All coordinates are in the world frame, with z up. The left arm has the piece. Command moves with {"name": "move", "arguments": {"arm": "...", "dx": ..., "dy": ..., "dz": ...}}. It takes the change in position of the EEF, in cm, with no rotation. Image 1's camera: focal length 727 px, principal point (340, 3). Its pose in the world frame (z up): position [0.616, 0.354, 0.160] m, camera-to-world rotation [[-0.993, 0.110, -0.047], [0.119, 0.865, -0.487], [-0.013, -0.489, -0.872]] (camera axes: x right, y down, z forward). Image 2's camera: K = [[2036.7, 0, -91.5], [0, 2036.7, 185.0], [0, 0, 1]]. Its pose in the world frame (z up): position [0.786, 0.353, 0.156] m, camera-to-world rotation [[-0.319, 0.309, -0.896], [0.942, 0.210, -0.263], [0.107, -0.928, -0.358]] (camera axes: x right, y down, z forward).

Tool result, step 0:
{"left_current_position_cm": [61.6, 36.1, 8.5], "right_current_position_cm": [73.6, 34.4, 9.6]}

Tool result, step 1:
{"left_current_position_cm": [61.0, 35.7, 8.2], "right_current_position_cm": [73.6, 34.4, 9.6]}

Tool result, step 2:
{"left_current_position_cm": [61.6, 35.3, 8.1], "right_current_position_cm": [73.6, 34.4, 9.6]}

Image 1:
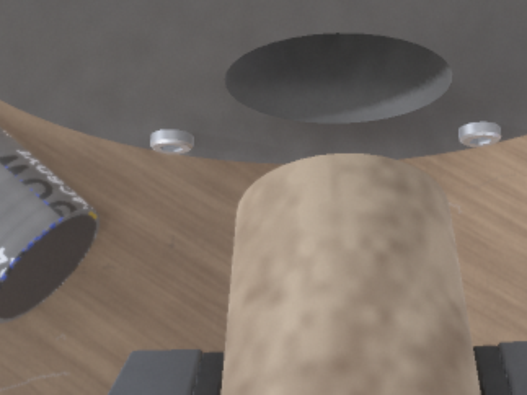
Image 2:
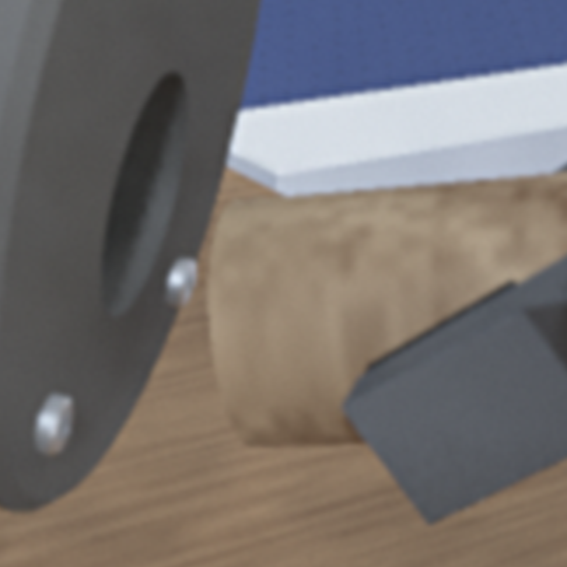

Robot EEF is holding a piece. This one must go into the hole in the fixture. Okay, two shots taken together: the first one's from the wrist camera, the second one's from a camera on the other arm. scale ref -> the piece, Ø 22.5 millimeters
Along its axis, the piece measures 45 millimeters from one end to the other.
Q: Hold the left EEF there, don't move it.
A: {"name": "move", "arguments": {"arm": "left", "dx": 0.0, "dy": 0.0, "dz": 0.0}}

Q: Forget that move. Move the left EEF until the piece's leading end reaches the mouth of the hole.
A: {"name": "move", "arguments": {"arm": "left", "dx": -0.1, "dy": -1.1, "dz": 1.0}}

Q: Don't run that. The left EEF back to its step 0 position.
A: {"name": "move", "arguments": {"arm": "left", "dx": 0.0, "dy": 0.8, "dz": 0.4}}
